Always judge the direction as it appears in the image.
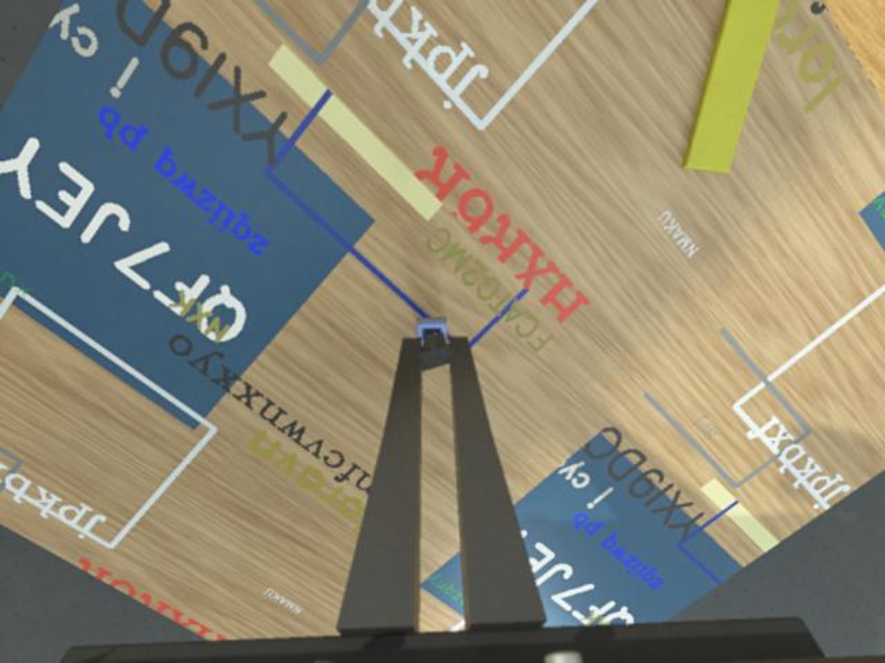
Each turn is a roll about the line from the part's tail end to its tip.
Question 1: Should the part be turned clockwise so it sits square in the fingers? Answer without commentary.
Yes
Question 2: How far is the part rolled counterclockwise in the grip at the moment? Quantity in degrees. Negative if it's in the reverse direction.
15.4
